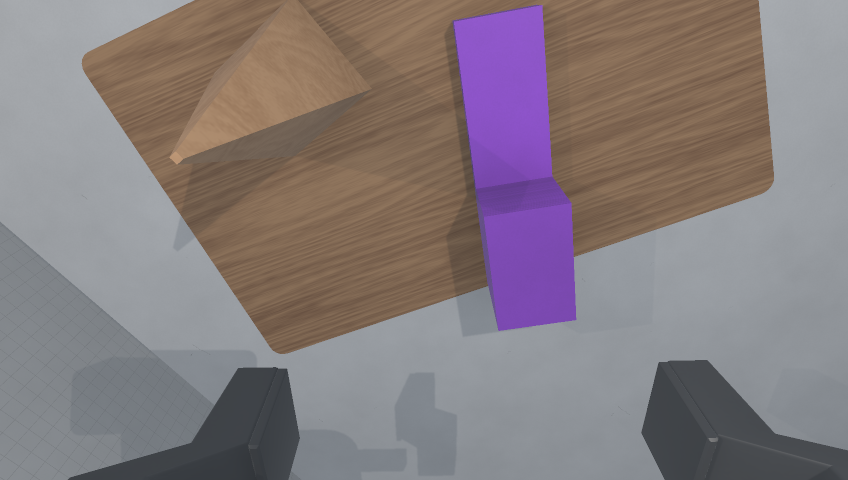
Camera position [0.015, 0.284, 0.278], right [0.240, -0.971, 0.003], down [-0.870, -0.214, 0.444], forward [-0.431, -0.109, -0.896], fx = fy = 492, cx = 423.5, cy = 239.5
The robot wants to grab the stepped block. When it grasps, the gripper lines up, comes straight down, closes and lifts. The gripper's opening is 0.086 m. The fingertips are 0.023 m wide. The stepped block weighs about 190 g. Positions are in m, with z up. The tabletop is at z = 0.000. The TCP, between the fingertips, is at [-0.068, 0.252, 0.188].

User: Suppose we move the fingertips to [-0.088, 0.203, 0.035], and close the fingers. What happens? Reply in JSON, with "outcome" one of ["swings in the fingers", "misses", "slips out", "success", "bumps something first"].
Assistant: {"outcome": "success"}

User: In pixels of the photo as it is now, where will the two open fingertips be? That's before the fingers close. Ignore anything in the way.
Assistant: [443, 239] and [599, 236]

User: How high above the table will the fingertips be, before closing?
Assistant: 0.035 m

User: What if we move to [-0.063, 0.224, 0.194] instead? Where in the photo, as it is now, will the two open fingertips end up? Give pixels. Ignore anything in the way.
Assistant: [407, 427] and [776, 422]

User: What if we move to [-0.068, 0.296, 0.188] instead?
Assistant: [103, 369] and [472, 363]

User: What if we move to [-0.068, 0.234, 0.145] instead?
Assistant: [378, 314] and [642, 310]

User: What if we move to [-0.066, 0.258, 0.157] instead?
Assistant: [297, 315] and [587, 310]

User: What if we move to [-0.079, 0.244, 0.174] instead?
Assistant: [328, 397] and [634, 392]

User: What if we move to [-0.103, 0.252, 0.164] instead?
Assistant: [298, 428] and [569, 423]

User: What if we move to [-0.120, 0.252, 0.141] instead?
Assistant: [306, 410] and [536, 406]
